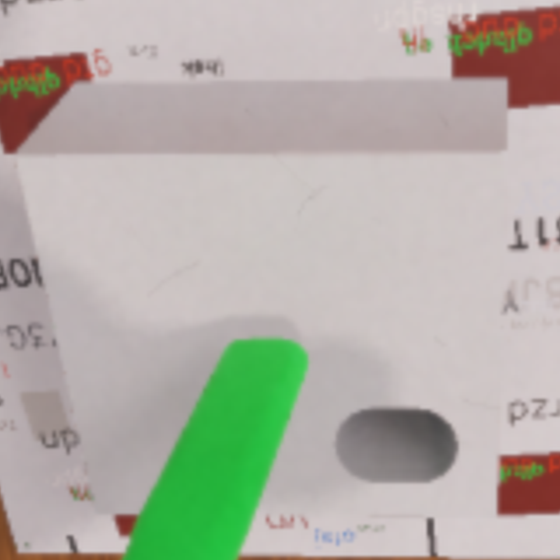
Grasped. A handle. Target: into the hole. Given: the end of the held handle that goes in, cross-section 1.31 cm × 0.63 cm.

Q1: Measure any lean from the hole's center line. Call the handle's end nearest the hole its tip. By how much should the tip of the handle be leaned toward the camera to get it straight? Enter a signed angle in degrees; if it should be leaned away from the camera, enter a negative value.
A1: 4°
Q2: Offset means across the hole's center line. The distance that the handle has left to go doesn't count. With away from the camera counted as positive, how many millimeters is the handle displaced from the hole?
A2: -16 mm
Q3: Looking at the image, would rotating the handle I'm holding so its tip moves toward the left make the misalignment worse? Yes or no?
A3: No
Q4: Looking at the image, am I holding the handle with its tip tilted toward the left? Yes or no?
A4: No
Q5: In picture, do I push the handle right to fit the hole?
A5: Yes
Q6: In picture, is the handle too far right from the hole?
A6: No
